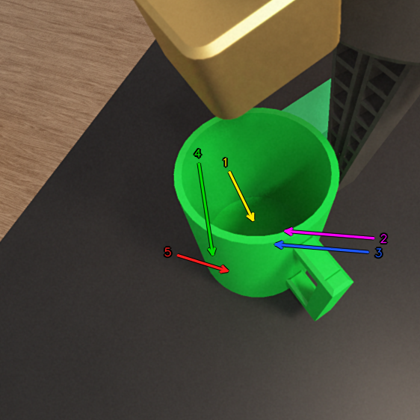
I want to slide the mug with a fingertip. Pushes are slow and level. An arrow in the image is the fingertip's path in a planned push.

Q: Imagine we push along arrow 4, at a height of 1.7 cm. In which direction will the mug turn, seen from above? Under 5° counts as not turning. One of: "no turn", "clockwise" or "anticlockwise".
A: anticlockwise
